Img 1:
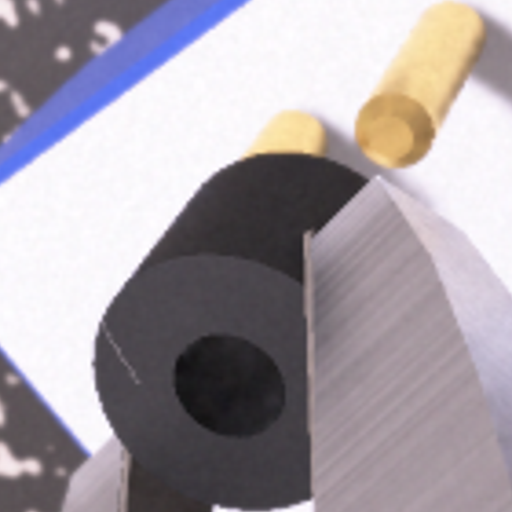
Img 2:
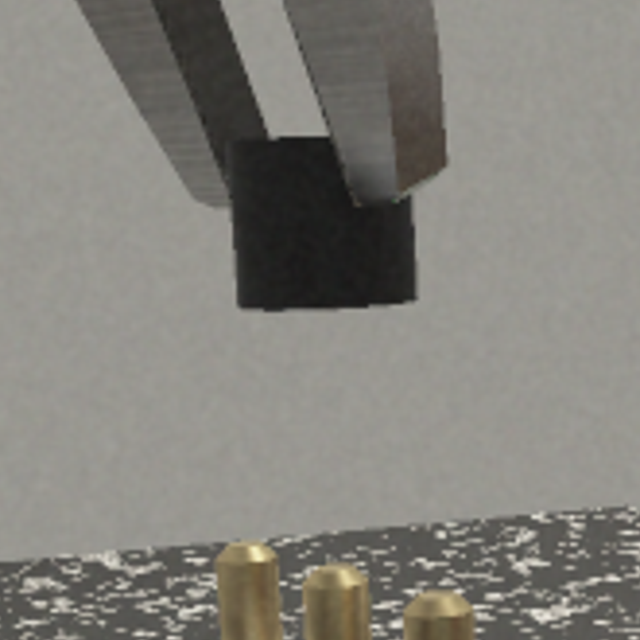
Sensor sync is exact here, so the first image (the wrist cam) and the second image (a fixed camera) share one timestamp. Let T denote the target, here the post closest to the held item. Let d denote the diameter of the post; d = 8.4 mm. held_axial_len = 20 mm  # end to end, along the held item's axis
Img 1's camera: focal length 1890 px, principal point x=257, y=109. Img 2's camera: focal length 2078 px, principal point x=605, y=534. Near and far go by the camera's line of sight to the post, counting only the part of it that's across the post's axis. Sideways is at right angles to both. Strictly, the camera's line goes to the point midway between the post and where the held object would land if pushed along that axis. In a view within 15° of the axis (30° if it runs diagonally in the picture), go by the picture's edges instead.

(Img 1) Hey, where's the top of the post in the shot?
x=390, y=137
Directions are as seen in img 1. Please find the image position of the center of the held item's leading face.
x=298, y=269
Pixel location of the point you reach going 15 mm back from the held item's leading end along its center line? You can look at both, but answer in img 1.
x=248, y=353
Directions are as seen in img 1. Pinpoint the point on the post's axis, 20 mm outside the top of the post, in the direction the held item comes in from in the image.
x=342, y=219
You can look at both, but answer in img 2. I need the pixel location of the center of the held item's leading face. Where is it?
x=328, y=304
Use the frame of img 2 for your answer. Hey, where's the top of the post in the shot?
x=334, y=567
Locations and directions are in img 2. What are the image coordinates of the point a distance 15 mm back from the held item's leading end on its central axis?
x=320, y=181
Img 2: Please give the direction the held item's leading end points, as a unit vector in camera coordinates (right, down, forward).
[0.04, 0.98, 0.17]
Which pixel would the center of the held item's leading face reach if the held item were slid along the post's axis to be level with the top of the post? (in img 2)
x=344, y=566
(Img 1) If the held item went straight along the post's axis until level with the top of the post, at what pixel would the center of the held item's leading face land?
x=384, y=126
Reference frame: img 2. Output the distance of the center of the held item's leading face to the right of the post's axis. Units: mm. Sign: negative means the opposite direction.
1.2
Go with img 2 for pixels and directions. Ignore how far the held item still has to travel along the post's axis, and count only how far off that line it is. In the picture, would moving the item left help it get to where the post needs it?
Yes
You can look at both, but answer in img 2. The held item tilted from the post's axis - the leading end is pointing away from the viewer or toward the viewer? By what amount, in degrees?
0.0 deg
